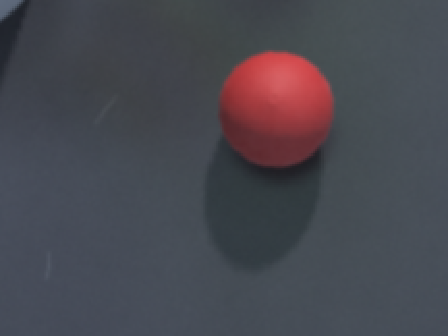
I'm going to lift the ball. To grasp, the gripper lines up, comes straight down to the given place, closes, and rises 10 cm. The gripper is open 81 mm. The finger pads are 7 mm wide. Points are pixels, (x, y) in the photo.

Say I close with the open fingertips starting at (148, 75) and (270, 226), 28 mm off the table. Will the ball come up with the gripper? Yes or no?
No
